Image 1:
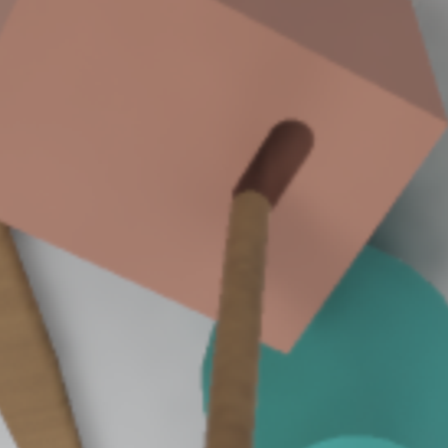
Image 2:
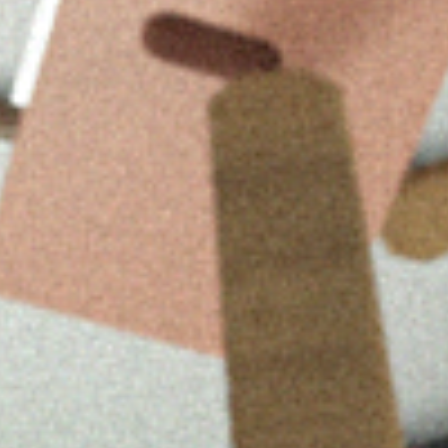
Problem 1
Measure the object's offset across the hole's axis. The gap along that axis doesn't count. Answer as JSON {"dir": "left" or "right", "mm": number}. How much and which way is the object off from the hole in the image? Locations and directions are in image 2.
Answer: {"dir": "right", "mm": 6.8}
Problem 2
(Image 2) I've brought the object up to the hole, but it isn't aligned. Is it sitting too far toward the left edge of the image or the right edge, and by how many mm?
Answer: The right edge, 6.8 mm
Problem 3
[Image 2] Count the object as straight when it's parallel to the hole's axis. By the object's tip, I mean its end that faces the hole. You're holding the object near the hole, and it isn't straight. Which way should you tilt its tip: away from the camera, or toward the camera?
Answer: away
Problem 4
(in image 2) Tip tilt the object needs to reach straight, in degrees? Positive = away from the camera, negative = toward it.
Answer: +2.6°
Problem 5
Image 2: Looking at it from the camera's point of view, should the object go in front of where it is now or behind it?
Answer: front
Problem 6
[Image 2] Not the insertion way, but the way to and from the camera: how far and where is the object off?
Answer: 1.4 mm too far from the camera
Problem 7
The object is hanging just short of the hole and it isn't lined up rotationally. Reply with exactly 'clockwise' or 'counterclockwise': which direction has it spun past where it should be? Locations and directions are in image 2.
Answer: counterclockwise
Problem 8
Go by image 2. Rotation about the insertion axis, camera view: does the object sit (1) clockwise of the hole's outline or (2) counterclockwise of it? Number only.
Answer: 2
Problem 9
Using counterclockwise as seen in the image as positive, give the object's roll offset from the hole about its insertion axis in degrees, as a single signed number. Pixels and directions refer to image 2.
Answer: 23.2
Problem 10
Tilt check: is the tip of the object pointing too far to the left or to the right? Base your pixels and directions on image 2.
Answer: left
